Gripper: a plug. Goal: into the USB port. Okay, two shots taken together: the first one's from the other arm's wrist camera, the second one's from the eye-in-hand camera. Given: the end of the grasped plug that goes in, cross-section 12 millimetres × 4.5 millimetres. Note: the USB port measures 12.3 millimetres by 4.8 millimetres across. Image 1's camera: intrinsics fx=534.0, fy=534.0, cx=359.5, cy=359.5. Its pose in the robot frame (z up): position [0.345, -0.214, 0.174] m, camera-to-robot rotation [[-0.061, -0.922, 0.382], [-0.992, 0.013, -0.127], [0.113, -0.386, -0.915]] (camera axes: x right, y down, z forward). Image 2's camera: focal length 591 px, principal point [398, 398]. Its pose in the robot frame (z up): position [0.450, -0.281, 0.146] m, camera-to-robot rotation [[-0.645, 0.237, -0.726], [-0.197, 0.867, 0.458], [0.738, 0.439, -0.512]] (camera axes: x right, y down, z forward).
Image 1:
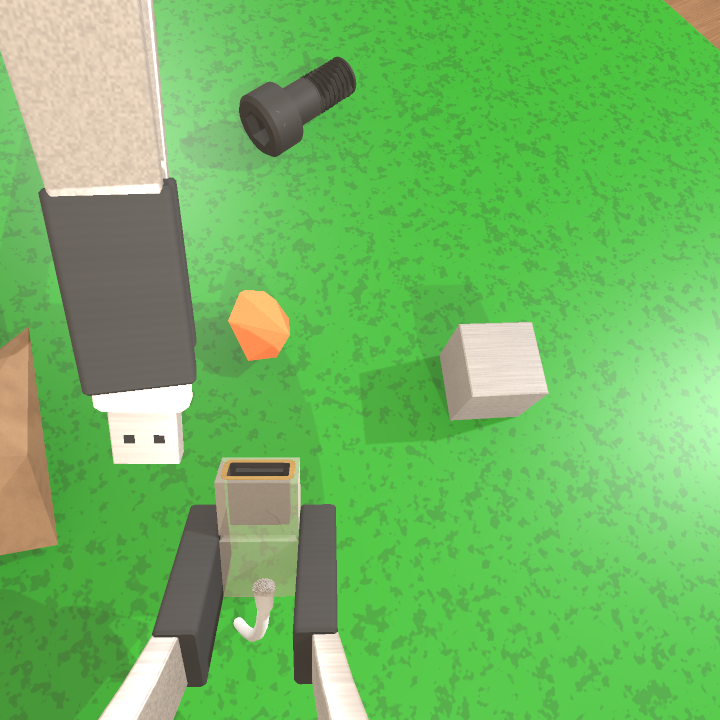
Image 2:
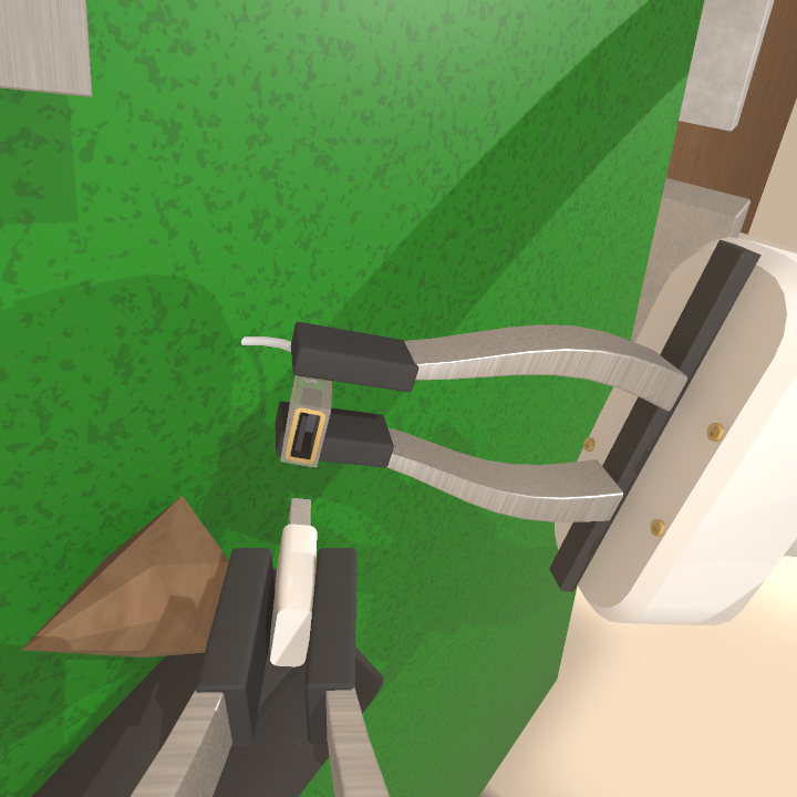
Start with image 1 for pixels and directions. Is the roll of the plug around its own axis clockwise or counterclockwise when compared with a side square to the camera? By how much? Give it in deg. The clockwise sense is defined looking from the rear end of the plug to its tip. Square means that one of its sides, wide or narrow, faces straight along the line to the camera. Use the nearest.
clockwise, 16 degrees
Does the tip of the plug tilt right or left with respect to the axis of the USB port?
left
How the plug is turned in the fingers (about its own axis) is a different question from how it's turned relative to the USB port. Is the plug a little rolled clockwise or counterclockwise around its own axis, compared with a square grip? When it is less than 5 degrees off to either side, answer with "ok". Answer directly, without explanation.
clockwise
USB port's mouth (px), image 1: [258, 469]
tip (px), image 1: [149, 457]
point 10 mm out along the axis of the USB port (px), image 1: [257, 426]
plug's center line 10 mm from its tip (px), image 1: [145, 412]
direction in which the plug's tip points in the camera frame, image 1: [-0.09, 0.91, 0.41]
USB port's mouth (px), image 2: [305, 436]
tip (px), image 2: [298, 518]
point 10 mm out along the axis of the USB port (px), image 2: [302, 461]
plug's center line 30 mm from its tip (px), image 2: [292, 615]
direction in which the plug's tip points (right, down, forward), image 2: [-0.12, -0.44, 0.89]
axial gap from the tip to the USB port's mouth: 4.4 mm
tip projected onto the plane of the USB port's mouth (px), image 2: [299, 506]
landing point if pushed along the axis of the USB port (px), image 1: [152, 476]
